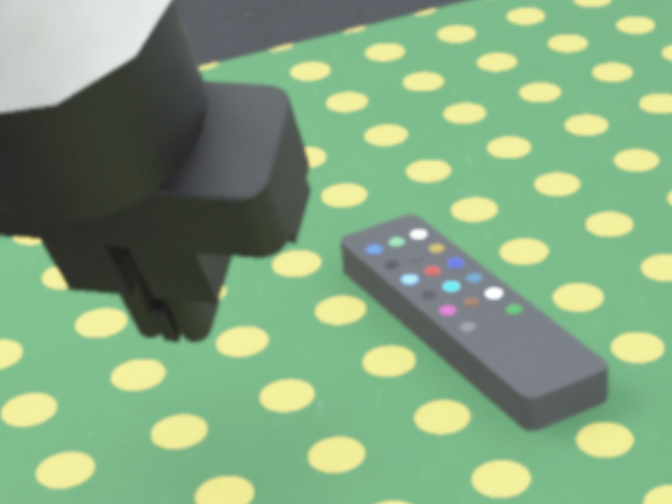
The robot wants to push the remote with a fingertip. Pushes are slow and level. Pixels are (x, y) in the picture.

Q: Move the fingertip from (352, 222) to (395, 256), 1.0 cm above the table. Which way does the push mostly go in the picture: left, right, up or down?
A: right

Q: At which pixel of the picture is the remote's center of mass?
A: (466, 314)

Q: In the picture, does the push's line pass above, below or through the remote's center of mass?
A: Through it

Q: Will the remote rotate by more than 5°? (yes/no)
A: no
